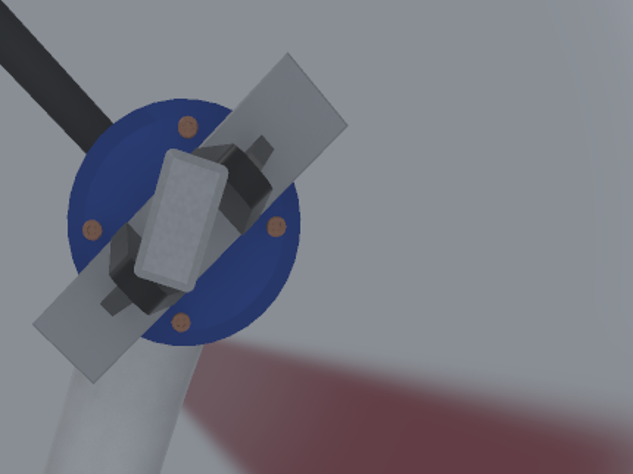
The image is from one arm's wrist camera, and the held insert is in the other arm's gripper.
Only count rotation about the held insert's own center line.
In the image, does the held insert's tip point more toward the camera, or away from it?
Toward

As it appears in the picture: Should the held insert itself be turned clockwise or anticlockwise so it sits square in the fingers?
Clockwise

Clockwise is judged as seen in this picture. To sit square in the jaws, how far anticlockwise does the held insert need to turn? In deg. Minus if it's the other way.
-28
